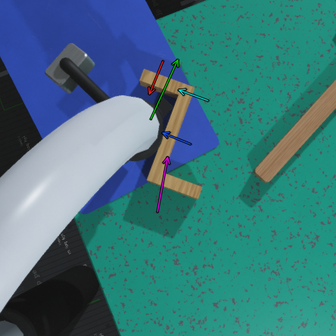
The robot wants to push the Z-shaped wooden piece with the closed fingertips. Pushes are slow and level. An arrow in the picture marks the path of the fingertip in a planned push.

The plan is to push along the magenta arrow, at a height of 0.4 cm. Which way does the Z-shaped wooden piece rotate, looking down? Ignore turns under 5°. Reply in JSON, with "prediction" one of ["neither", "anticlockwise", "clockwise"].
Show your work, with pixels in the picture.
The push goes from (157, 212) to (167, 157).
In the picture, it goes mostly up.
The center of mass is at (170, 135).
The push's line passes through the center of mass.
Pushing up, through the center of mass, slides it with almost no turn.
Answer: {"prediction": "neither"}
